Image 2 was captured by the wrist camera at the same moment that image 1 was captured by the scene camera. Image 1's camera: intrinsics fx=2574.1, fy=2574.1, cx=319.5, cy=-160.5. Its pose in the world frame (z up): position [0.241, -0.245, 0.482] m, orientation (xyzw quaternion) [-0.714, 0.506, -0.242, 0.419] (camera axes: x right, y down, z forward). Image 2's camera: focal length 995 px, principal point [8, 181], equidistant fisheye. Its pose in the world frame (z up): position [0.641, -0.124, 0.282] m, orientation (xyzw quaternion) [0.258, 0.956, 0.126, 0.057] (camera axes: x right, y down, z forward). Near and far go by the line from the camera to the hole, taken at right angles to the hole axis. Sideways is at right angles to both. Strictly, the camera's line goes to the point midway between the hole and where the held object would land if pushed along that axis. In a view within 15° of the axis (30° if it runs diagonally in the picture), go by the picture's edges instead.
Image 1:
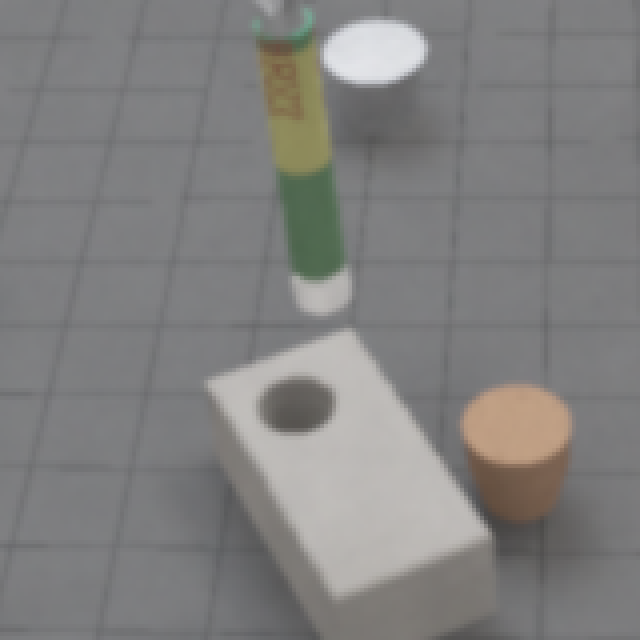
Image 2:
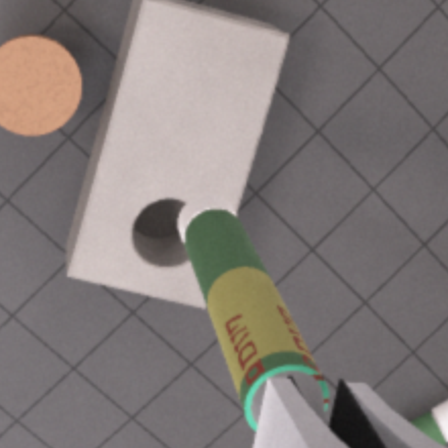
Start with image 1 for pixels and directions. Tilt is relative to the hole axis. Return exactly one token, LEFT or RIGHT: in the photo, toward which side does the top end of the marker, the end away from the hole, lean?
LEFT

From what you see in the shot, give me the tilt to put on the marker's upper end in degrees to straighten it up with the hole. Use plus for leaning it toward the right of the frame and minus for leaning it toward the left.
2°

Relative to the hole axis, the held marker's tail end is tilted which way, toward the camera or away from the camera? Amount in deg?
1° away

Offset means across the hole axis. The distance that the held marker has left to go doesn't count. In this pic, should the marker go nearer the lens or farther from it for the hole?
Farther

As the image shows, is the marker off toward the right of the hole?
Yes

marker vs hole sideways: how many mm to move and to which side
9.3 mm, left
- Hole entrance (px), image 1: [296, 404]
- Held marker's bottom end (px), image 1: [323, 297]
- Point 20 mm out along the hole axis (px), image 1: [289, 344]
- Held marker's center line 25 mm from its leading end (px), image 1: [311, 213]
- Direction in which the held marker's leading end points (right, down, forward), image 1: [0.11, 0.85, 0.51]
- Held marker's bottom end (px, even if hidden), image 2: [206, 220]
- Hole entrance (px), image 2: [168, 234]
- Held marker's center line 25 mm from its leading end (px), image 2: [226, 264]
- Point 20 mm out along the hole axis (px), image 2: [176, 259]
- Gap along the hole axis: 49.8 mm
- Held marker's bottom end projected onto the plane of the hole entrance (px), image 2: [178, 162]
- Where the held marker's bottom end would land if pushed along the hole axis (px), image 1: [339, 452]
